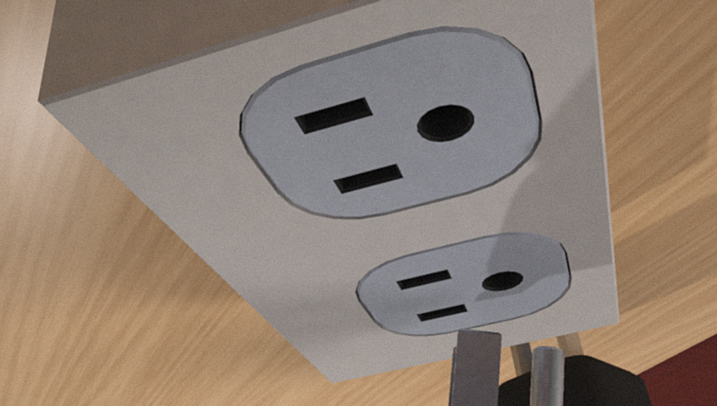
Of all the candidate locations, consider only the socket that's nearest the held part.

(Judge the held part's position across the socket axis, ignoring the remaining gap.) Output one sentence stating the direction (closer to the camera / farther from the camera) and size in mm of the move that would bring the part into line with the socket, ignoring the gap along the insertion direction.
Move it 4 mm closer to the camera.
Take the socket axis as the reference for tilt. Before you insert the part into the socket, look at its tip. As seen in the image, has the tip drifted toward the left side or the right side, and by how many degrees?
The right side, 15 degrees
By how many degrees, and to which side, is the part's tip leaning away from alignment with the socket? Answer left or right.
15 degrees, right
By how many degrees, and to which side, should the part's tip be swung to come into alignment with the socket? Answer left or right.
15 degrees, left
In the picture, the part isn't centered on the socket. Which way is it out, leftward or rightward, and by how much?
Rightward, 5 mm
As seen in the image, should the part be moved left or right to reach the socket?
Left
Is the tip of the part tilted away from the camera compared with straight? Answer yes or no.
no
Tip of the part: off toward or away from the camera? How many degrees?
Toward, 9°
